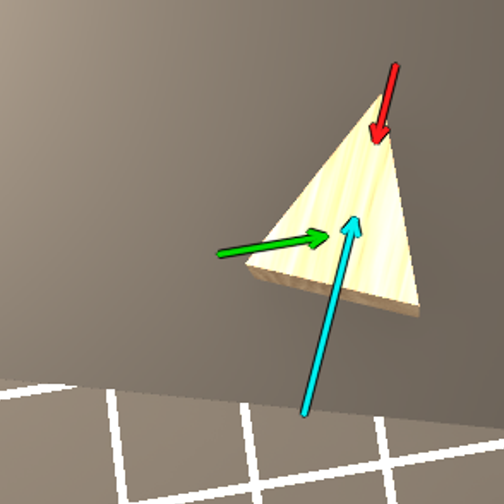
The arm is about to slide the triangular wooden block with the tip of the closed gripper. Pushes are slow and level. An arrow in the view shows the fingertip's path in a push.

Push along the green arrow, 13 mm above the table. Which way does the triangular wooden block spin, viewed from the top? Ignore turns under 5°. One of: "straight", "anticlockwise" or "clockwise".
anticlockwise
